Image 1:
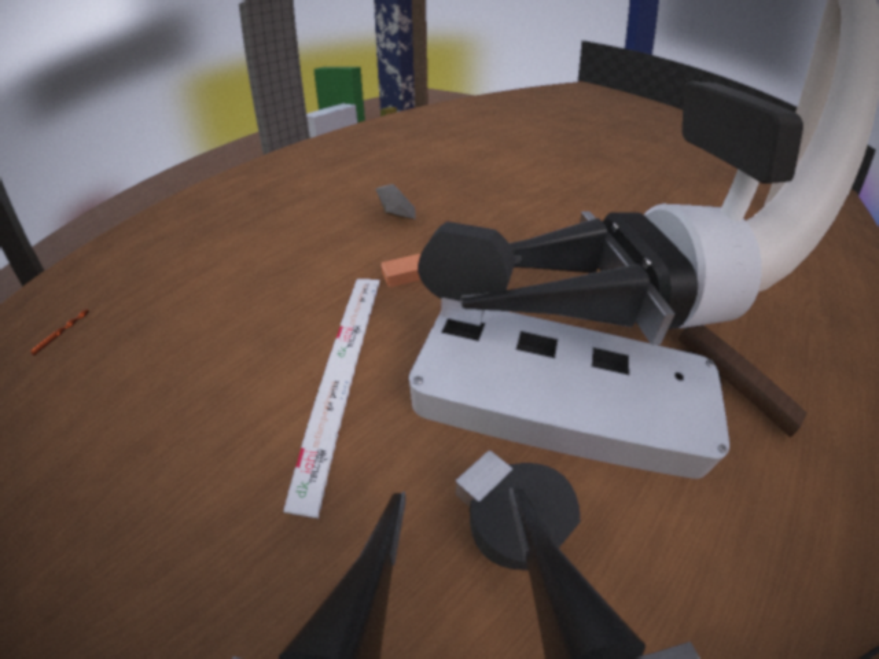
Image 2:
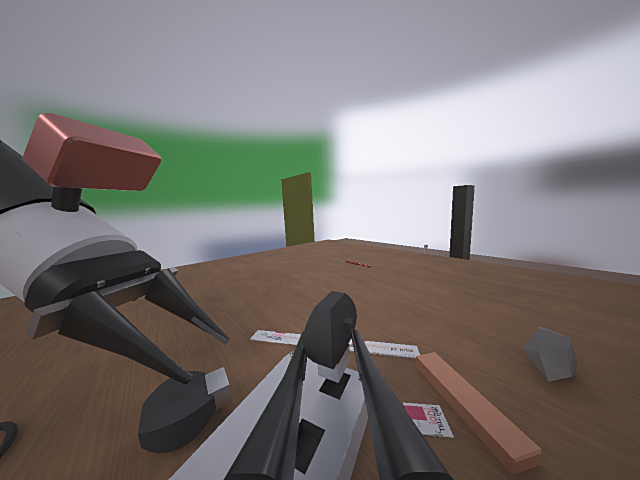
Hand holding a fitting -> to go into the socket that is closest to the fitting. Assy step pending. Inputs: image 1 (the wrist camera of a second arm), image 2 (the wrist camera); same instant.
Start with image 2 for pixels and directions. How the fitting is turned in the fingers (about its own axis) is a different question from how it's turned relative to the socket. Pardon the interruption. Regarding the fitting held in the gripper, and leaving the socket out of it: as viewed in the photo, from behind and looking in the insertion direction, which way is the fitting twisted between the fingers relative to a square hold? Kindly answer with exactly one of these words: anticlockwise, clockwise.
clockwise
